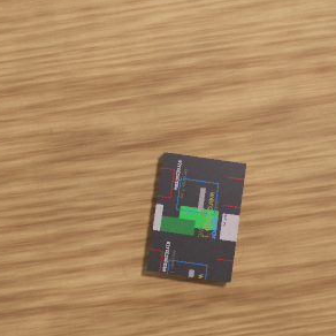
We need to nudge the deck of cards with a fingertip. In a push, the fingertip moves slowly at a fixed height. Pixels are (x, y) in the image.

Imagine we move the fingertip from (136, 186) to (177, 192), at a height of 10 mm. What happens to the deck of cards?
It slides, and turns clockwise by about 10° (seen from above).
